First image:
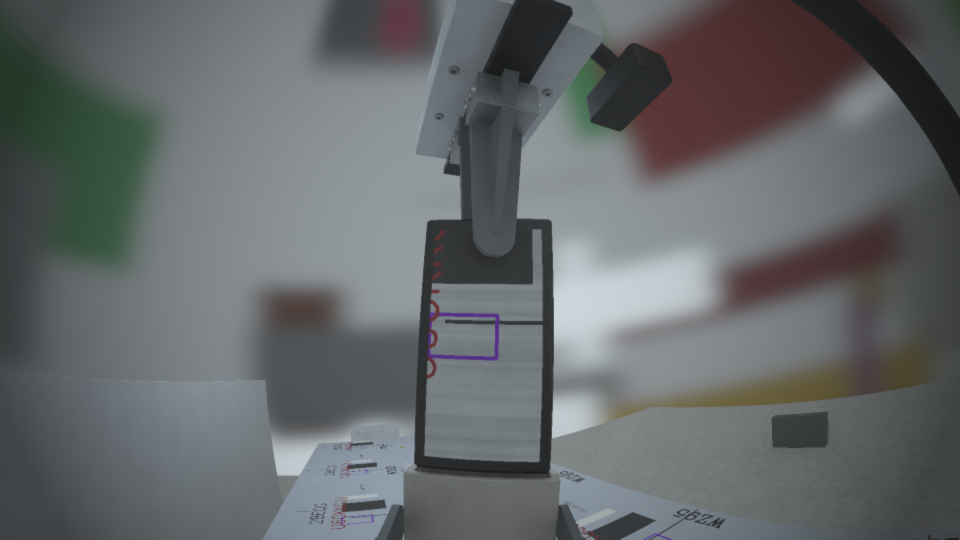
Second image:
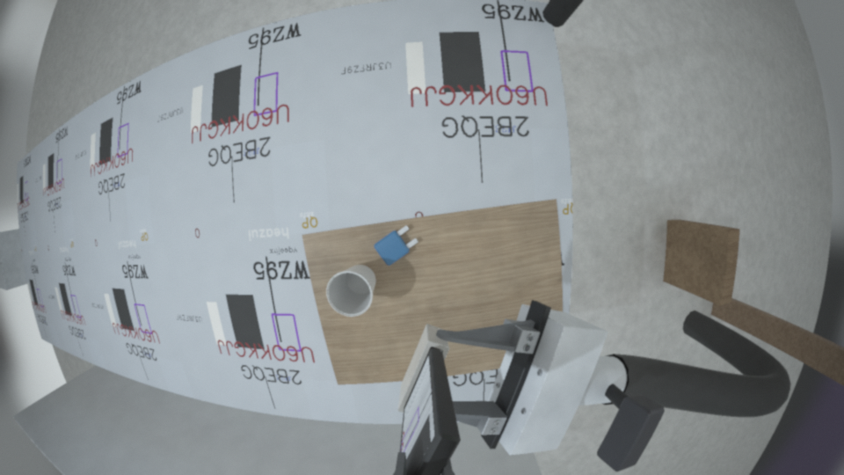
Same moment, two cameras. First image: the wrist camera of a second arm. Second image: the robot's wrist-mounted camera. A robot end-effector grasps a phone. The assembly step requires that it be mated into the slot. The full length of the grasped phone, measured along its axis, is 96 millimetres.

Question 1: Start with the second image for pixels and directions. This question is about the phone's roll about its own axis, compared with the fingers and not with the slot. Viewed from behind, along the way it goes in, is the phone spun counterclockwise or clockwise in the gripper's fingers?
clockwise

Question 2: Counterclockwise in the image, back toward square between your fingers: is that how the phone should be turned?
Yes

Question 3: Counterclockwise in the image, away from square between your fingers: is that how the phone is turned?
No
